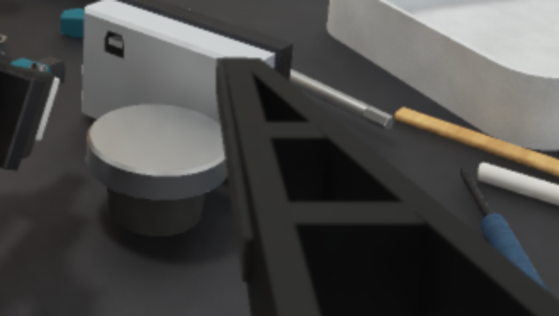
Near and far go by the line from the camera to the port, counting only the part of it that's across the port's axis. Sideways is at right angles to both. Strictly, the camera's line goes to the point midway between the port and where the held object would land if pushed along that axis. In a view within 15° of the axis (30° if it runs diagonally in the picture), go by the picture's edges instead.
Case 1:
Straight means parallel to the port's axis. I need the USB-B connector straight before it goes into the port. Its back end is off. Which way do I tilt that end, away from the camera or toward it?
Away from the camera.
